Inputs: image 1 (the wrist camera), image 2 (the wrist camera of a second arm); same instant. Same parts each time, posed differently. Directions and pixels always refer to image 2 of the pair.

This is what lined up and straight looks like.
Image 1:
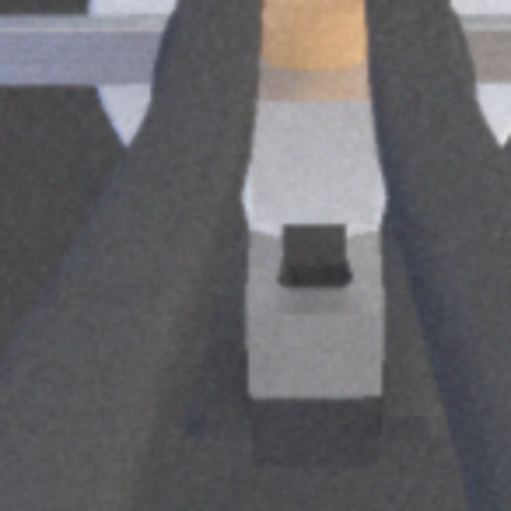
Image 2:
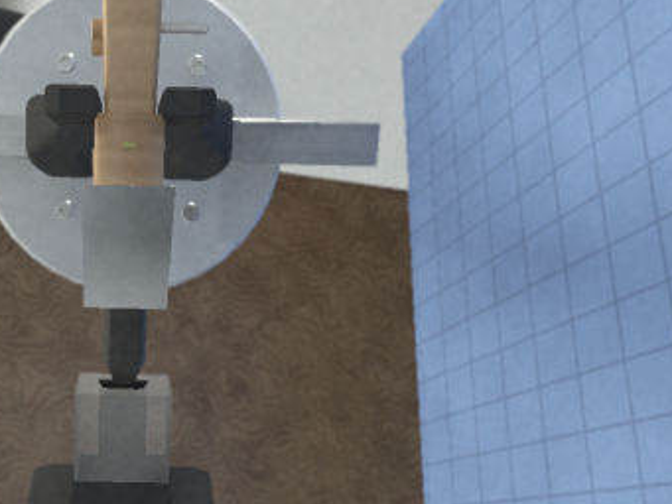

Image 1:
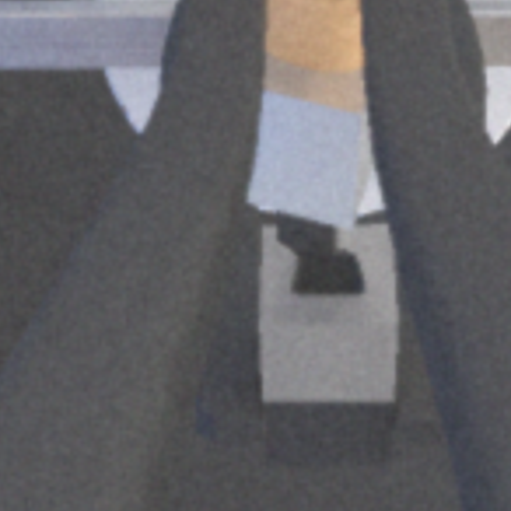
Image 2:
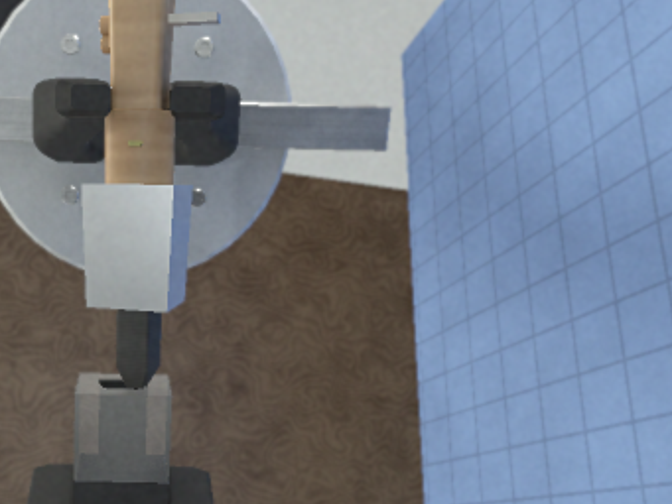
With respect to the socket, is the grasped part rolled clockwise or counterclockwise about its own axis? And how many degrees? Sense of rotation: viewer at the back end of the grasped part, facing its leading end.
Clockwise, 17°
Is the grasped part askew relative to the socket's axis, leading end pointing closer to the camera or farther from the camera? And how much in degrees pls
0°
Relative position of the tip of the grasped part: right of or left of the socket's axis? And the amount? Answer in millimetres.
Right, 2 mm

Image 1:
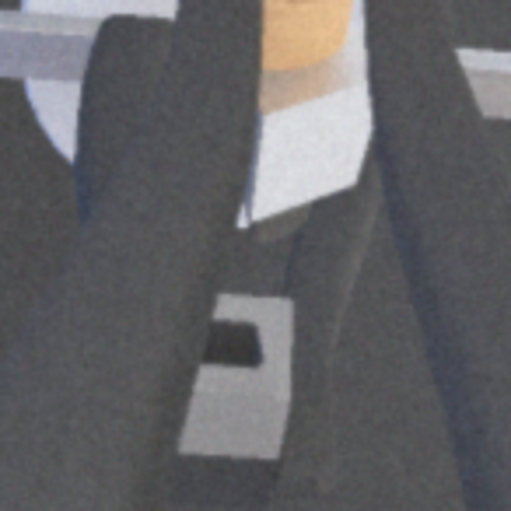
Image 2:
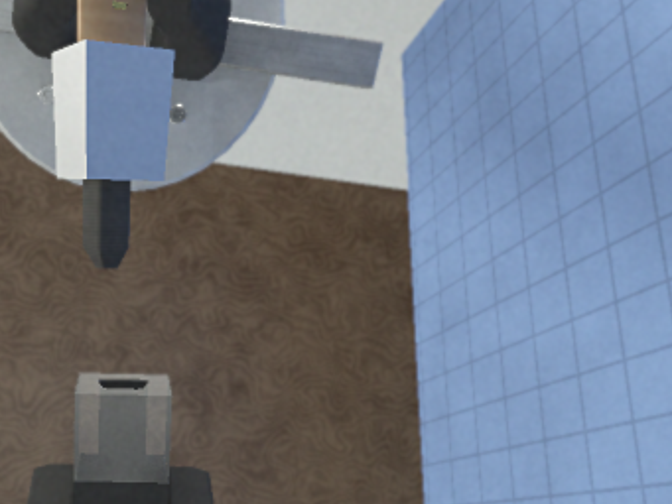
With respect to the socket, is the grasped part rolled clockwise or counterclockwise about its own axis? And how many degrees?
Counterclockwise, 27°
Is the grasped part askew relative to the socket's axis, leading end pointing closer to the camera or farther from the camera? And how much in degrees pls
0°
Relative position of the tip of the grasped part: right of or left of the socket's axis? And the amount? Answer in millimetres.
Left, 3 mm

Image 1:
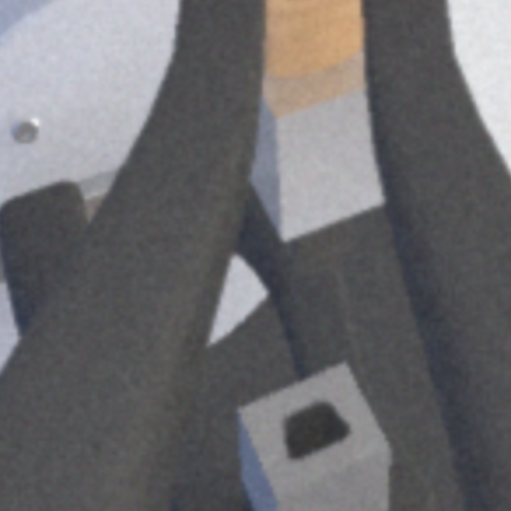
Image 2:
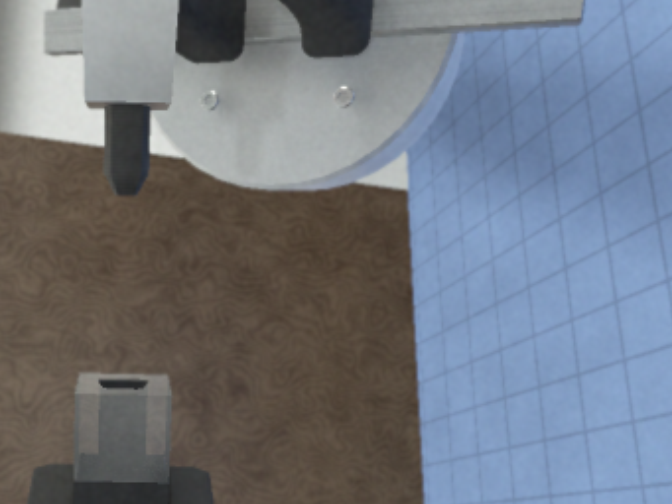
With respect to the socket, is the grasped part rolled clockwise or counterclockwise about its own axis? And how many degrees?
0°
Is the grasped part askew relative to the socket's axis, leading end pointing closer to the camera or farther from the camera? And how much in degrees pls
0°
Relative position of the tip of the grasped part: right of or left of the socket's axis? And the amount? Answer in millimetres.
0 mm
